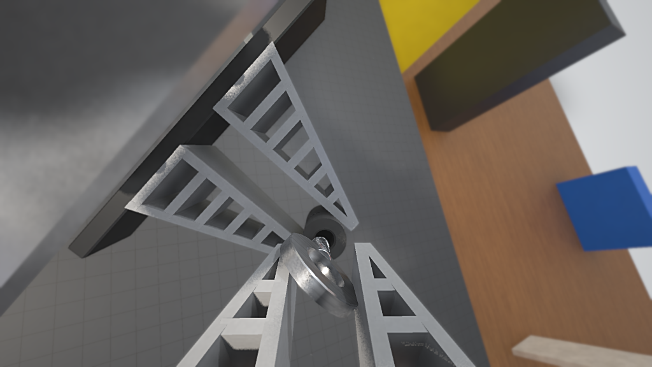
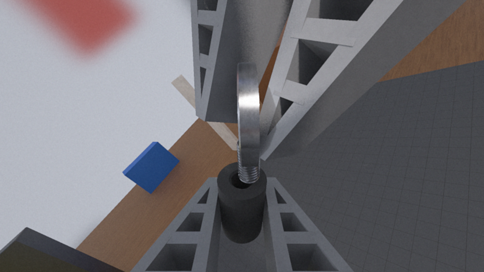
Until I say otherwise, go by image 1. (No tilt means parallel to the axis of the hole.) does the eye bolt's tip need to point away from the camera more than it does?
no
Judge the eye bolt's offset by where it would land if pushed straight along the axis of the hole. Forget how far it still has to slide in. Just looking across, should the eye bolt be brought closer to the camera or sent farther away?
closer
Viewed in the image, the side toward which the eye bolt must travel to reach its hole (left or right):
Right
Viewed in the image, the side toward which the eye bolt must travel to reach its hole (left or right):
Right
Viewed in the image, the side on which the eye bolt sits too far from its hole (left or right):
Left
